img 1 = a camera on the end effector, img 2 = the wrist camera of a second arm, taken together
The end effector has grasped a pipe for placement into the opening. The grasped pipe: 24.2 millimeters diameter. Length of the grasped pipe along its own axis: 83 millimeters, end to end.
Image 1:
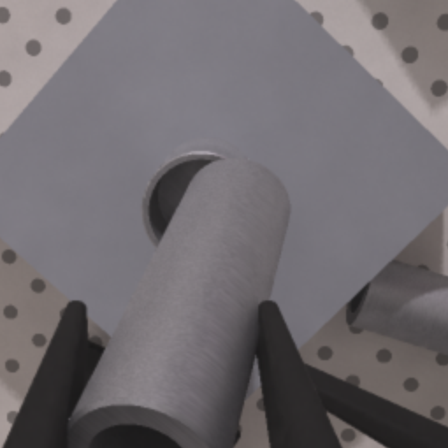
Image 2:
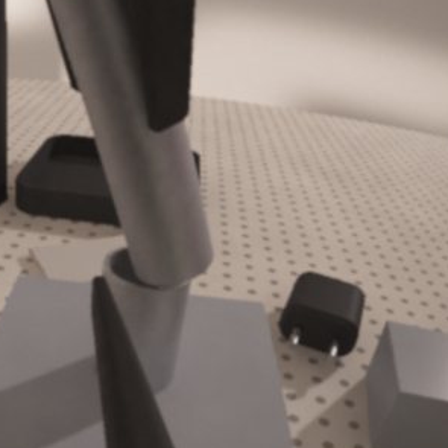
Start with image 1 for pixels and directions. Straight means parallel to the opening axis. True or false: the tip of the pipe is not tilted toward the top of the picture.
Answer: False

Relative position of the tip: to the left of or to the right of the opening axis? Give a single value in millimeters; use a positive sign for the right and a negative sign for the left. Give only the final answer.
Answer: 8.6

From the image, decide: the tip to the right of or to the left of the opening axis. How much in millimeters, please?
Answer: 8.6 mm right

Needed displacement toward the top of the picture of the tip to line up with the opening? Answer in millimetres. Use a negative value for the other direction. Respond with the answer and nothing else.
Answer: -2.1

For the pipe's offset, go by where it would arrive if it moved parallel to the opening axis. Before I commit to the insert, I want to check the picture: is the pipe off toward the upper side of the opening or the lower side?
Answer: It's off toward the upper side in the picture.

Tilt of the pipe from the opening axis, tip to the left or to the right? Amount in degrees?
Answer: 9° right
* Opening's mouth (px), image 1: (200, 211)
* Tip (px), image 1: (237, 207)
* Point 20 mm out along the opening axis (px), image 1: (196, 227)
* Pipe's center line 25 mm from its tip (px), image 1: (216, 262)
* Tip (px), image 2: (173, 260)
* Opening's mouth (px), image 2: (148, 265)
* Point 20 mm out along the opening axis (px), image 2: (155, 206)
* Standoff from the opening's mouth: 5.3 mm
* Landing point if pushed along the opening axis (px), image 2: (171, 276)
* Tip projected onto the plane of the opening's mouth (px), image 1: (237, 203)

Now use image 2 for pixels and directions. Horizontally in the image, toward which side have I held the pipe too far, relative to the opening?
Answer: The right.

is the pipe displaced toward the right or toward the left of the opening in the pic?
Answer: toward the right
